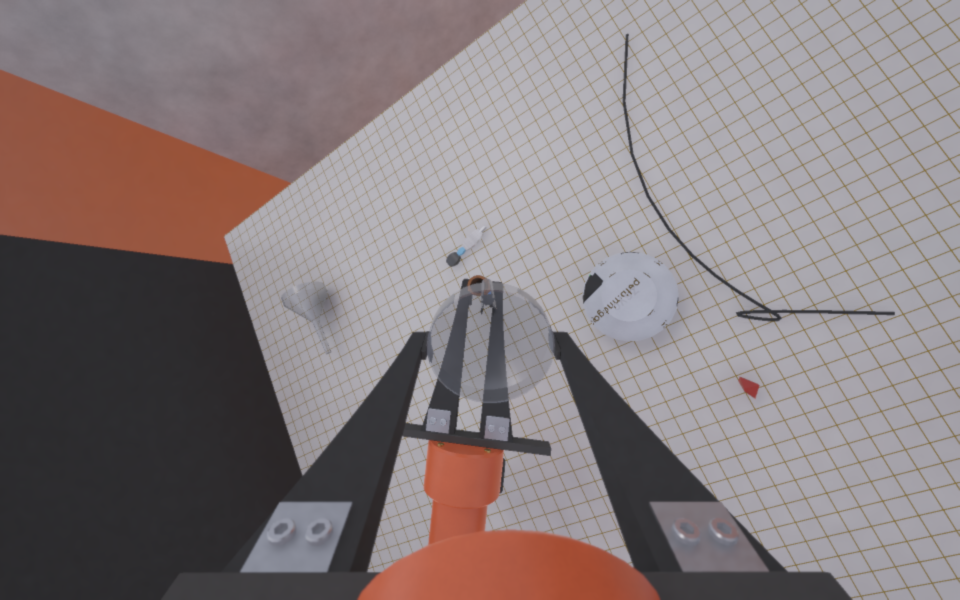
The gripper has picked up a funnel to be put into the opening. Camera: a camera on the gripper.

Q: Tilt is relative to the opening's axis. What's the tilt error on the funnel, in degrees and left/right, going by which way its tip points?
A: 5° left
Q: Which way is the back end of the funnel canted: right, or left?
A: It's canted right.
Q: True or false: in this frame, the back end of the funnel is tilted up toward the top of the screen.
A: False
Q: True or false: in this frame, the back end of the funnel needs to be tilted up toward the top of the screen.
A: True
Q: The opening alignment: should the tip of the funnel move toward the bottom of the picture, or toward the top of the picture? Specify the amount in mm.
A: 1.3 mm down
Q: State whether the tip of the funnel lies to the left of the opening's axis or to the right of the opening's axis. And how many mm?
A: 6.2 mm right
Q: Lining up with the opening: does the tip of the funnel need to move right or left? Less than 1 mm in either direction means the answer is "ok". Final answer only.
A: Left
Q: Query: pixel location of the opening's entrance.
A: [477, 285]
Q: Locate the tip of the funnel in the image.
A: [487, 283]
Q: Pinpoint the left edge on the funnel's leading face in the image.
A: [481, 283]
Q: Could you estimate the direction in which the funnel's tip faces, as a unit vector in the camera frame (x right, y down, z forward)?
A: [0.00, -0.37, 0.93]
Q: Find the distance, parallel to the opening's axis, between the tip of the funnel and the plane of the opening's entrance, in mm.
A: Can't tell exactly from nearly end-on: probably 0 to 10 mm. A side view would settle it.
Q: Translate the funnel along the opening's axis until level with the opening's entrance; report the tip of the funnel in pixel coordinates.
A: [487, 283]
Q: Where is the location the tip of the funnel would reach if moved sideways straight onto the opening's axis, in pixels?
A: [477, 285]
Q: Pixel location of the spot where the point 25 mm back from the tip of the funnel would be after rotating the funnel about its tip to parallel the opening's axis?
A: [484, 282]
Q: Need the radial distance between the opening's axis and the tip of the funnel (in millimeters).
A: 6.4
